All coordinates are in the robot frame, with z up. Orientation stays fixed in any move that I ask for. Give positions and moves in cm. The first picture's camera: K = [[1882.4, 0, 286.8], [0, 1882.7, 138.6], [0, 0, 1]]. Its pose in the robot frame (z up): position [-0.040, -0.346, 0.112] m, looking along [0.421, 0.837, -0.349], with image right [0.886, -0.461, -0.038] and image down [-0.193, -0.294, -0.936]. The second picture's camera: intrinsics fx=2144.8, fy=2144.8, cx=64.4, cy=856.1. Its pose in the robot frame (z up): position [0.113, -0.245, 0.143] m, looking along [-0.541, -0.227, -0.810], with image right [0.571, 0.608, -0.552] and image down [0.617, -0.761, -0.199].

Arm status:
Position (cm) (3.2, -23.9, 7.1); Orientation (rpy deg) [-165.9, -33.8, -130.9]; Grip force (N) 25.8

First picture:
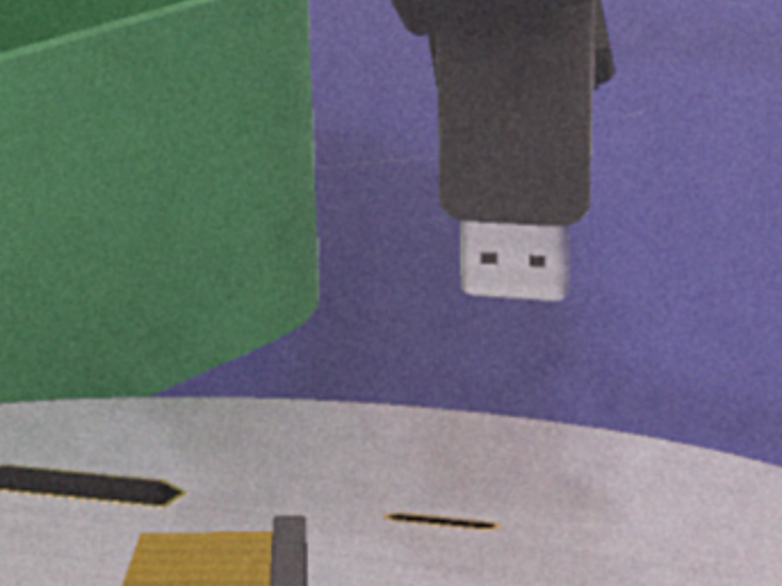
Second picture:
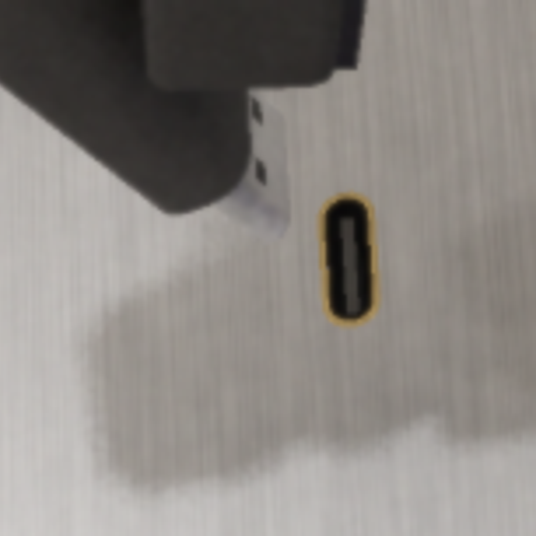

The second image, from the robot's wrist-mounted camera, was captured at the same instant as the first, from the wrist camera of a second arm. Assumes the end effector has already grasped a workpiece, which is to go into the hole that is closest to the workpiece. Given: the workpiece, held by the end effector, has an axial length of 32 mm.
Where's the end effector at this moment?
(3.2, -23.9, 7.1)
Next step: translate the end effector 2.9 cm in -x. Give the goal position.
(0.3, -23.9, 7.1)
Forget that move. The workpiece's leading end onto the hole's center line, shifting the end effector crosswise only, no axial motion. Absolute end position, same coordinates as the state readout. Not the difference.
(3.0, -23.4, 7.0)
